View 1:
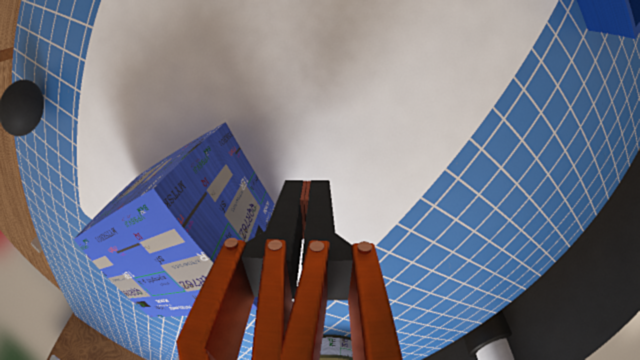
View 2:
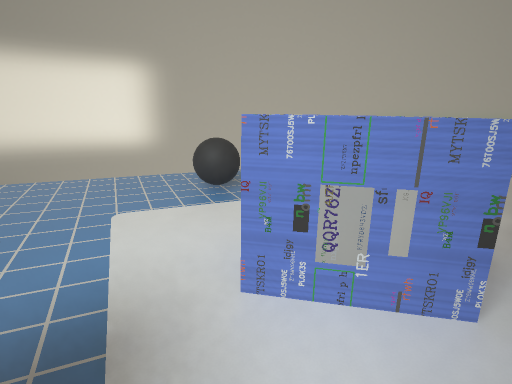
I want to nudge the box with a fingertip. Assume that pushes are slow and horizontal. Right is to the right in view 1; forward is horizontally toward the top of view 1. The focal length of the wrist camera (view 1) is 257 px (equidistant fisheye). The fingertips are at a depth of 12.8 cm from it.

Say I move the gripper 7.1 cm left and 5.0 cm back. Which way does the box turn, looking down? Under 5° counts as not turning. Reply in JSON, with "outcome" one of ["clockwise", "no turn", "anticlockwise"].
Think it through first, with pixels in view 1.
The push goes from [307, 199] to [204, 258].
In view 1, it goes mostly left.
The center of mass is at [177, 228]. Projected to the push's height, it's at [172, 236].
The push's line passes below the center of mass.
Pushing left, below the center of mass, turns it clockwise.
Answer: {"outcome": "clockwise"}
